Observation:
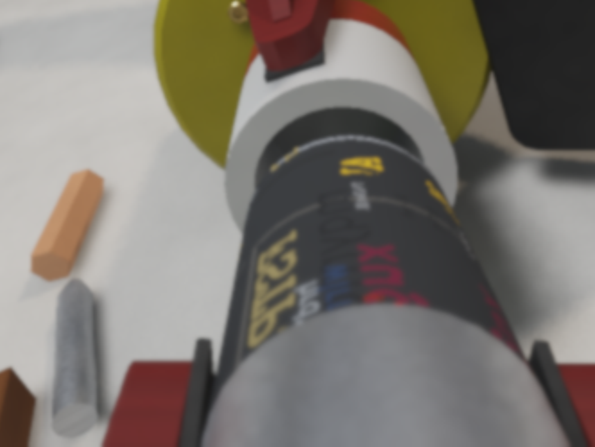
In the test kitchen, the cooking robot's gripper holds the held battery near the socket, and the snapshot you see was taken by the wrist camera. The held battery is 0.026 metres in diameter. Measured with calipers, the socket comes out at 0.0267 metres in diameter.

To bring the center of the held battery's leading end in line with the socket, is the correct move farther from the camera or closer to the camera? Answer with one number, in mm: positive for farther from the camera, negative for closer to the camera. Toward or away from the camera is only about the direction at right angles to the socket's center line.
4.4

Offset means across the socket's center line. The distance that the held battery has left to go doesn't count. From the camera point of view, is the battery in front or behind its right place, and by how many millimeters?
In front, 4.4 mm

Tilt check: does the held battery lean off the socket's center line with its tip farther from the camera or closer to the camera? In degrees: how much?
farther, 9 degrees

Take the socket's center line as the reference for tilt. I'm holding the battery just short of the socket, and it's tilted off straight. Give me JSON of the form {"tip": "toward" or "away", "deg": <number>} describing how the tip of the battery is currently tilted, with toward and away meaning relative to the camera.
{"tip": "away", "deg": 9}
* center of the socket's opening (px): [340, 185]
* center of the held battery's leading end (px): [348, 231]
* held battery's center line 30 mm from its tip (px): [372, 413]
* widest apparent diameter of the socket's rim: 173 px
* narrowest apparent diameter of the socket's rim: 150 px
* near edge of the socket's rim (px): [333, 107]
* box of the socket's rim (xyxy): [254, 106, 427, 257]
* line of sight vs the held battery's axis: 28 degrees
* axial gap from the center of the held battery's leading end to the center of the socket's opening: 17.4 mm
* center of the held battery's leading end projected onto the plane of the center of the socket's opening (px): [340, 159]
